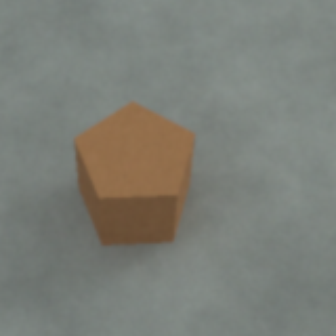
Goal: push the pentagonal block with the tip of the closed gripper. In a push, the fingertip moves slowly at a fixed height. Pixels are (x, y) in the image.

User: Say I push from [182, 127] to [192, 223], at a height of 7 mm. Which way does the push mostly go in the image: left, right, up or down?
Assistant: down

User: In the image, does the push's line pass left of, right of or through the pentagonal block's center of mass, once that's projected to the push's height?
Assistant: Right of it

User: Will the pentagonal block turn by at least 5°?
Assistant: Yes
